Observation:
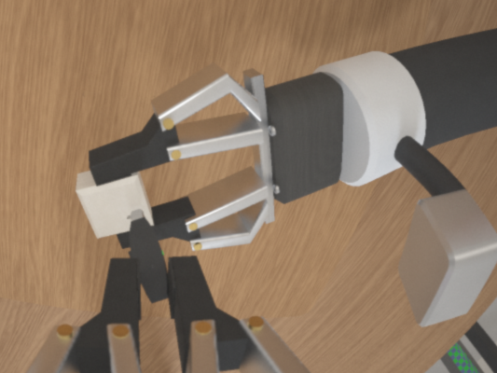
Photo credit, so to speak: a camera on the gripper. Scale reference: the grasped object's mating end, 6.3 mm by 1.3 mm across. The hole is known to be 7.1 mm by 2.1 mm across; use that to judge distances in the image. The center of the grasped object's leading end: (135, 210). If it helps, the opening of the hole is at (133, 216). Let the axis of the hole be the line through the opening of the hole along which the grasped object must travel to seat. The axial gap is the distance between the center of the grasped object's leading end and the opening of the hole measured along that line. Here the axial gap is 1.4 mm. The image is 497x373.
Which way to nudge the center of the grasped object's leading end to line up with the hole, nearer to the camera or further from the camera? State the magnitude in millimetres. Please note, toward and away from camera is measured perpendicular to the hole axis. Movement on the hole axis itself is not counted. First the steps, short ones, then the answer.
Tip at (135, 210), hole at (133, 216)
Gap along the axis ≈ 1.4 mm
Pushed straight in, it lands at (135, 209)
Its miss has a component of 6.8 px nearer to the camera
Scale that way ≈ 1.67 px/mm
Offset = 6.8 / 1.67 = 4.1 mm
=> Further, 4.1 mm
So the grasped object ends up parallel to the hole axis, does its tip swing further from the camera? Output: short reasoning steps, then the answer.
Tip at (135, 210)
50 mm back along its center line: (157, 293)
If it were straight, that would be at (146, 297)
The difference has a component of 2.6 px nearer to the camera
At about 1.69 px/mm, that's 2.6 / 1.69 = 1.5 mm
Its rear end leans asin(1.5 / 50) = 2° that way, so its tip points further from the camera
=> No
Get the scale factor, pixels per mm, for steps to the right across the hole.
2.2
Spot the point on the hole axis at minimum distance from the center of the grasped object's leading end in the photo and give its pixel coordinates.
(133, 218)
